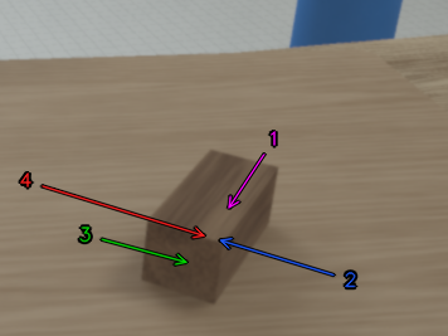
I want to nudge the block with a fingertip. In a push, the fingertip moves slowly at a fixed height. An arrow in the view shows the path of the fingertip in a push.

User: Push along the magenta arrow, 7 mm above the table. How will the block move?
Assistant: It slides along with almost no turn.
